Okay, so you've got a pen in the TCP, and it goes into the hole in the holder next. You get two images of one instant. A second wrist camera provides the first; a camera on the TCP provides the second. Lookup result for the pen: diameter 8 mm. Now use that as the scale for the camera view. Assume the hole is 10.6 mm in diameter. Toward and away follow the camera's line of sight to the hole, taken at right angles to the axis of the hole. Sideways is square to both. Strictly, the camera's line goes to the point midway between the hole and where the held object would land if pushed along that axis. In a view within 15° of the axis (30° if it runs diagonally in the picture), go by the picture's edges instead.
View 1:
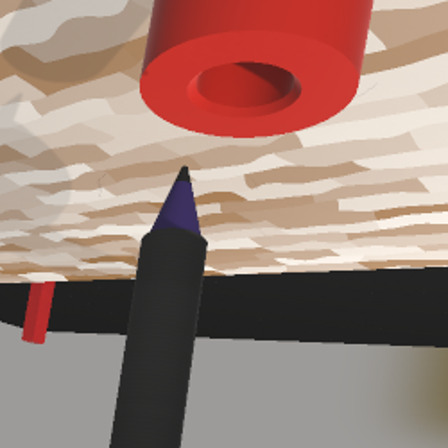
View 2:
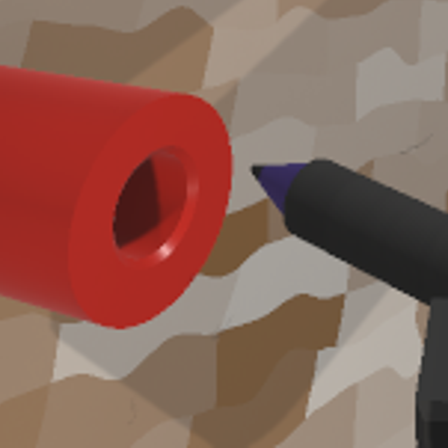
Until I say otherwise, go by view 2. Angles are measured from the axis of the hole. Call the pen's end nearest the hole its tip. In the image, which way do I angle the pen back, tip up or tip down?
Tip down
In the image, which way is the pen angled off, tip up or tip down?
Tip up
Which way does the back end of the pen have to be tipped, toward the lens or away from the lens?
Away from the lens
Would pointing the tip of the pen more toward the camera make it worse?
No
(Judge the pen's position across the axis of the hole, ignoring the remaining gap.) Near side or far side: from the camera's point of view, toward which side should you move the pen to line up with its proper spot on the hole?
Near side
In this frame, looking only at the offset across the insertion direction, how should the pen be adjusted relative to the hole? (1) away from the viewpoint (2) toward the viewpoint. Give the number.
2
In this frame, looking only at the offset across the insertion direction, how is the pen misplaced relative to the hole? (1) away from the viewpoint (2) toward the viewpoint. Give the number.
1
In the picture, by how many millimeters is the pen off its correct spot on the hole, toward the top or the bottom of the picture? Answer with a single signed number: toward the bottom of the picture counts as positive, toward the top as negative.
-5.6 mm
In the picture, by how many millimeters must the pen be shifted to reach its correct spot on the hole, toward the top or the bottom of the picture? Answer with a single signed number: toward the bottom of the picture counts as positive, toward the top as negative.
+5.6 mm
